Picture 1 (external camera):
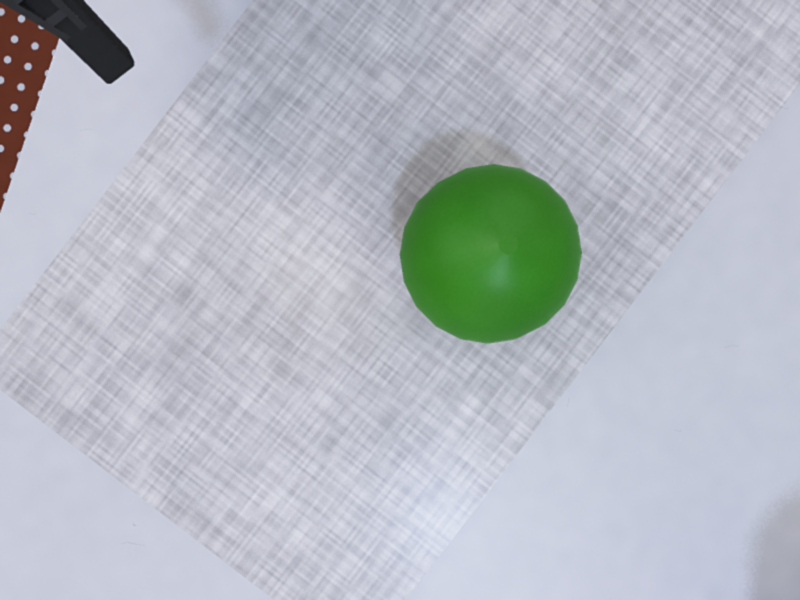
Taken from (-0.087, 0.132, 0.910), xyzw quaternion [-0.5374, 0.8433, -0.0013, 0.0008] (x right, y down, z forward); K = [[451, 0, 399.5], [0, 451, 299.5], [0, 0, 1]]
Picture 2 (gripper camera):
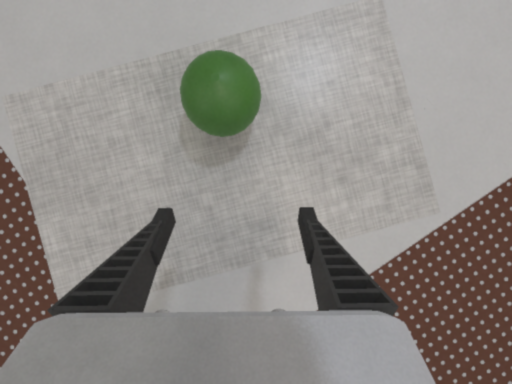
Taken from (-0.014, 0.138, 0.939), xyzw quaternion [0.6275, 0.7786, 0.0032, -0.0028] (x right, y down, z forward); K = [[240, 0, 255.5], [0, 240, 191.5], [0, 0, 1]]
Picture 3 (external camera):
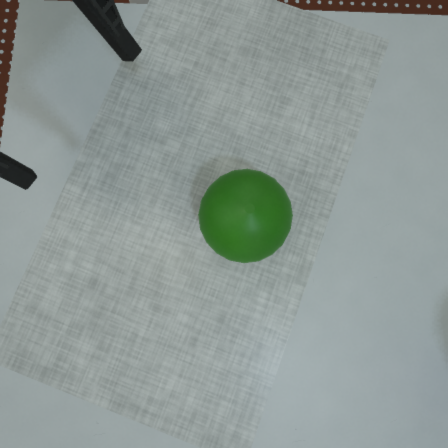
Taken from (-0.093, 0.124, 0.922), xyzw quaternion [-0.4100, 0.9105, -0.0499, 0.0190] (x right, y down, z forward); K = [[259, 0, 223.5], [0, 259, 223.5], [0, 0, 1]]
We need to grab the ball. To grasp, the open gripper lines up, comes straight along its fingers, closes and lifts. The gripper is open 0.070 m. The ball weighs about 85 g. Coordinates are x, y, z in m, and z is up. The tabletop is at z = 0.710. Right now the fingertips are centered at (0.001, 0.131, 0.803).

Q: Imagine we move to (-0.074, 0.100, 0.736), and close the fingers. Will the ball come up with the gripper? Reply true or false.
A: true

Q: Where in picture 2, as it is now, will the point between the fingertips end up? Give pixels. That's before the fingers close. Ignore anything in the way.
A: (225, 112)

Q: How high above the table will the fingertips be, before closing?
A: 0.026 m
